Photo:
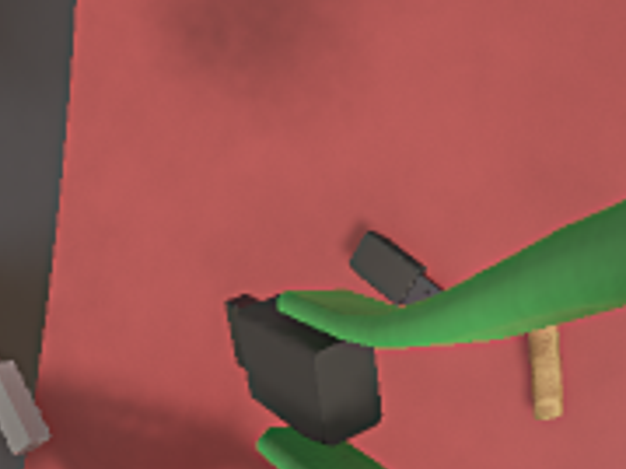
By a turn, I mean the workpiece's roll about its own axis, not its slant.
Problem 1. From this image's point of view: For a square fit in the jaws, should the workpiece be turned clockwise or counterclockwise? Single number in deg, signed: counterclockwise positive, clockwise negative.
-19
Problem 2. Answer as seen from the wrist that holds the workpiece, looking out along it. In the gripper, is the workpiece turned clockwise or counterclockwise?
Counterclockwise
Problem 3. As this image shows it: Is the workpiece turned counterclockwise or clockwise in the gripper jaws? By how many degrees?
Counterclockwise, 19°
